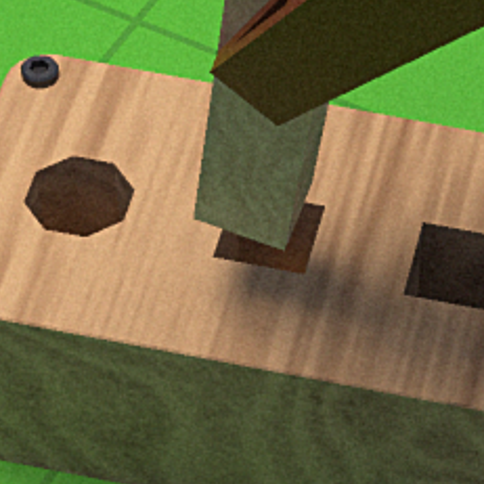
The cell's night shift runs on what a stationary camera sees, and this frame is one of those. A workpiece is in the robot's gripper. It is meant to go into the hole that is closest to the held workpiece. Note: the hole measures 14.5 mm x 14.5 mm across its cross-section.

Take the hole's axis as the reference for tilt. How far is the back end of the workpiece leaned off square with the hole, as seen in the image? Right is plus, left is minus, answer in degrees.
8°
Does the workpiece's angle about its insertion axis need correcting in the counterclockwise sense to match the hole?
Yes.
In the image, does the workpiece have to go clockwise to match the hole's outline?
No.
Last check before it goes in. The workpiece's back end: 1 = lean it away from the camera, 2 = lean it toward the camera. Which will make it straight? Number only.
1
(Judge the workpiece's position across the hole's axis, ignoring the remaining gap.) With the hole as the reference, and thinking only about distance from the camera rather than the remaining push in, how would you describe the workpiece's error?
Closer to the camera than the target
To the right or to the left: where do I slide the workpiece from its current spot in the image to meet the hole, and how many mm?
To the right, 2.4 mm
